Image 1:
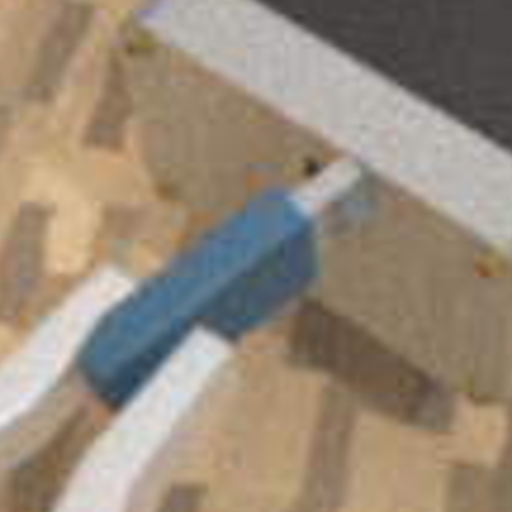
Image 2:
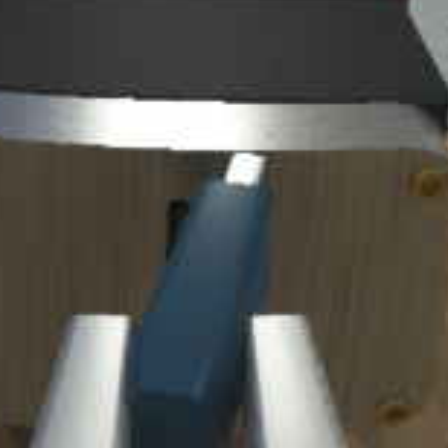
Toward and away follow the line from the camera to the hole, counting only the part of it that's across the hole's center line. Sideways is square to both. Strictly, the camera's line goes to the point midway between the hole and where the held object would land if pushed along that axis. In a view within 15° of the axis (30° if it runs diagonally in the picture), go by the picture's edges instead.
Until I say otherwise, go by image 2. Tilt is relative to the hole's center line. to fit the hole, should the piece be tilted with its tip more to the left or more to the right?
left
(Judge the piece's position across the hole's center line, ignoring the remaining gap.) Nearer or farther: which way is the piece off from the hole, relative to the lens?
Nearer
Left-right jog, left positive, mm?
9 mm
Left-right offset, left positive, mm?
-9 mm
